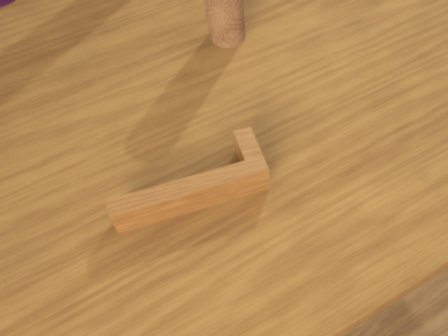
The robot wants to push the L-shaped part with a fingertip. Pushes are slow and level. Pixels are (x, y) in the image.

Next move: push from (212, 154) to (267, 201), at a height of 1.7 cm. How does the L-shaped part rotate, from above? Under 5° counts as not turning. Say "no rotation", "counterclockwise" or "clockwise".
clockwise
